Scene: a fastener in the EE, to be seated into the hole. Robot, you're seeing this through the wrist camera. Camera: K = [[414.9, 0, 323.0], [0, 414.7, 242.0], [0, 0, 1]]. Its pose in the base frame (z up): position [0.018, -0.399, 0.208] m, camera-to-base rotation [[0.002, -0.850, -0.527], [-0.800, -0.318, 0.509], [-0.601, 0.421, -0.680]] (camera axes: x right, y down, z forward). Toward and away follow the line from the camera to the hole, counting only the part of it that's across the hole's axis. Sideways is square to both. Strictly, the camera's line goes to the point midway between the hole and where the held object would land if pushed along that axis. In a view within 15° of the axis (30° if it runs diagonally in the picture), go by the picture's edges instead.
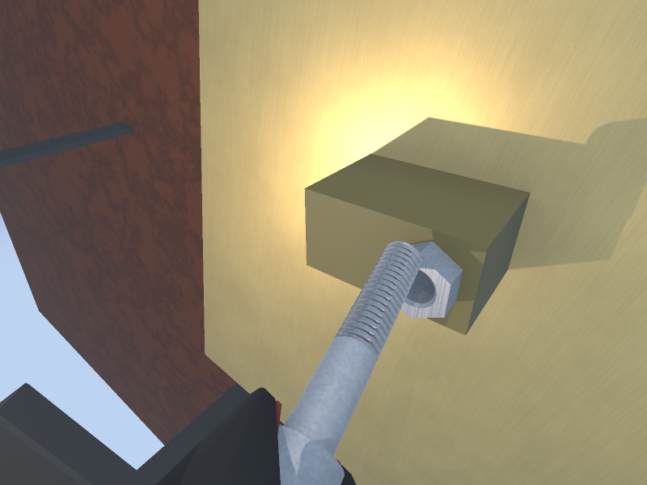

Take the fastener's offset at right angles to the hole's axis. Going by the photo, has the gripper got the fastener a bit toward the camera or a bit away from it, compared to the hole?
A bit toward the camera, 12.2 mm.
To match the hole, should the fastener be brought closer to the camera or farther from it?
Farther
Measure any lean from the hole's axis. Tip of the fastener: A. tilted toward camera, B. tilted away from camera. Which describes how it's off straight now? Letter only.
A
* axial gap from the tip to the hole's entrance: 4.2 mm
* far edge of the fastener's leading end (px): (394, 264)
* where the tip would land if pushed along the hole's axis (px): (408, 251)
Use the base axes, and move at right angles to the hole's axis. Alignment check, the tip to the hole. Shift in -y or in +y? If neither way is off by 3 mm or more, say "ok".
-y
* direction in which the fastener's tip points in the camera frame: [0.45, -0.62, 0.64]
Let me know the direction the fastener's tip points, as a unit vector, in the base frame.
[0.18, 0.16, -0.97]
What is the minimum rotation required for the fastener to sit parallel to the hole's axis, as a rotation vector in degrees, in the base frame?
[-9, 11, 0]
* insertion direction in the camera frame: [0.60, -0.42, 0.68]
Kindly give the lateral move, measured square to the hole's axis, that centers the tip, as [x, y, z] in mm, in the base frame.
[-16.5, -4.7, 0.0]
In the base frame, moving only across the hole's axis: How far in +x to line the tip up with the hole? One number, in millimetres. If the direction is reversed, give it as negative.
-16.5
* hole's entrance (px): (414, 287)
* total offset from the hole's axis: 17.1 mm
